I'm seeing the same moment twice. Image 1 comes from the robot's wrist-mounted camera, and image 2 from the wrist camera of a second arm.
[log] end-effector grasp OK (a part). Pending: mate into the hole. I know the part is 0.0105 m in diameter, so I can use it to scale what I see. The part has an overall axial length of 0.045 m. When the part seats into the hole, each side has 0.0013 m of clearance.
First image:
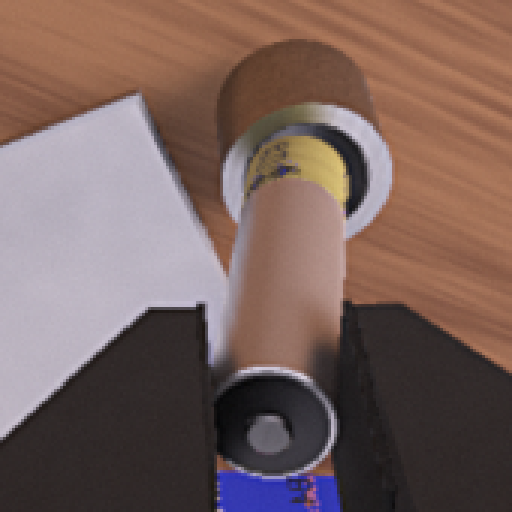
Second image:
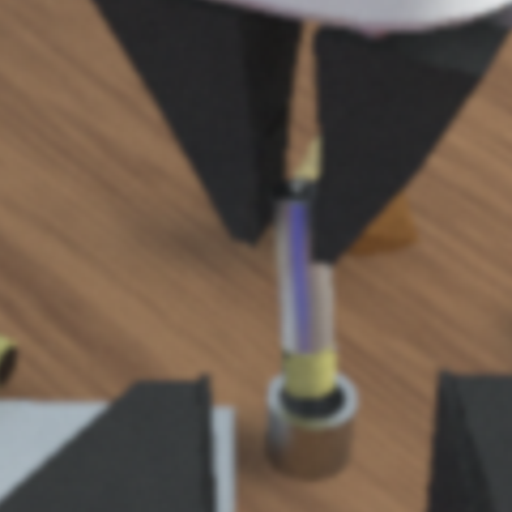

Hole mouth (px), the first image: (306, 180)
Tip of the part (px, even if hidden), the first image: (297, 179)
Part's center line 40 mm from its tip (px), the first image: (273, 397)
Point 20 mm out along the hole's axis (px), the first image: (327, 290)
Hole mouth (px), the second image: (312, 397)
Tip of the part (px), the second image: (309, 383)
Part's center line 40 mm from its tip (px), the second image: (300, 208)
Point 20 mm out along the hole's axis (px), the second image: (318, 321)
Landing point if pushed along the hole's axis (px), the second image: (308, 391)
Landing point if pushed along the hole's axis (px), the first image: (295, 169)
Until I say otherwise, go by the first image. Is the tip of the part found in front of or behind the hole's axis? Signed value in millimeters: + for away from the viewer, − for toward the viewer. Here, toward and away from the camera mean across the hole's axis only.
-2
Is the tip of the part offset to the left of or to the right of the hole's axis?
Left
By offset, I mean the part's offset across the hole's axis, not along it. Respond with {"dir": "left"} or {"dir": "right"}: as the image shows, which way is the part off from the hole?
{"dir": "left"}
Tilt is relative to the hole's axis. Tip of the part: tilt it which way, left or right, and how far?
7° to the left
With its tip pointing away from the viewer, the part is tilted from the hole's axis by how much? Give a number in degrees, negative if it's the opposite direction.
7
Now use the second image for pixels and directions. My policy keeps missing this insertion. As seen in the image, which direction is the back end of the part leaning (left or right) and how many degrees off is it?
Left, 6 degrees
